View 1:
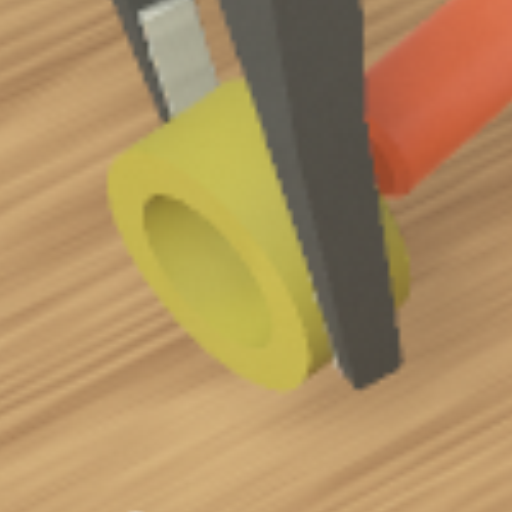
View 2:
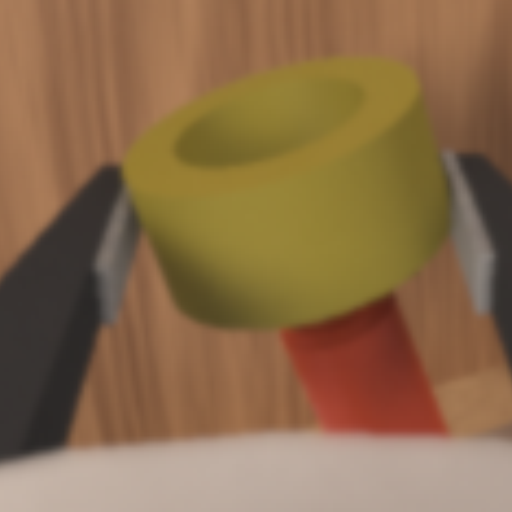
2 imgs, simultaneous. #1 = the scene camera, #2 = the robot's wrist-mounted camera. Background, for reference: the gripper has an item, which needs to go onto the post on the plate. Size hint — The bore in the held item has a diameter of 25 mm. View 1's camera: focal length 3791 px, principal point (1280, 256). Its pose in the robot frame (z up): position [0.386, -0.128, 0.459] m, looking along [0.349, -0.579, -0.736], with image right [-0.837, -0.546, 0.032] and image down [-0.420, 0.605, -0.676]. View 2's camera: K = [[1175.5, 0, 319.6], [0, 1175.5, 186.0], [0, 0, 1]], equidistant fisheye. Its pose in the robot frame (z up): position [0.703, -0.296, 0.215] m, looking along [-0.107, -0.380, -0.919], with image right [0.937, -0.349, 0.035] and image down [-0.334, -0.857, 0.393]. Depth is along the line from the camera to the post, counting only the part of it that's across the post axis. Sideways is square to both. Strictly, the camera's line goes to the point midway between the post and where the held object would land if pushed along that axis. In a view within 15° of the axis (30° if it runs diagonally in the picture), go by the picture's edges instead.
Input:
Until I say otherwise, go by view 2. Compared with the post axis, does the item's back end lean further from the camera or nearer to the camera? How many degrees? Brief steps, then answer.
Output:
Leading end at (309, 247)
10 mm back along its center line: (288, 180)
If it were straight, that would be at (282, 181)
The difference has a component of 1.0 px nearer to the camera
At about 2.86 px/mm, that's 1.0 / 2.86 = 0.3 mm
Its back end leans asin(0.3 / 10) = 2° that way, so its leading end points further from the camera
=> nearer, 2°
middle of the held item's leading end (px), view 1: (311, 197)
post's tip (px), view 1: (357, 157)
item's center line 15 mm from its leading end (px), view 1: (228, 257)
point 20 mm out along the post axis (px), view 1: (256, 244)
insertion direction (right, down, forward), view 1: [0.55, -0.61, 0.58]
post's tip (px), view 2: (333, 304)
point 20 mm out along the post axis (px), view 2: (279, 176)
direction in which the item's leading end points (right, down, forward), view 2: [0.27, 0.87, 0.41]
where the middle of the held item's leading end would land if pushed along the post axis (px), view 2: (333, 303)
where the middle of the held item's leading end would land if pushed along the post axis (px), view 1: (357, 157)
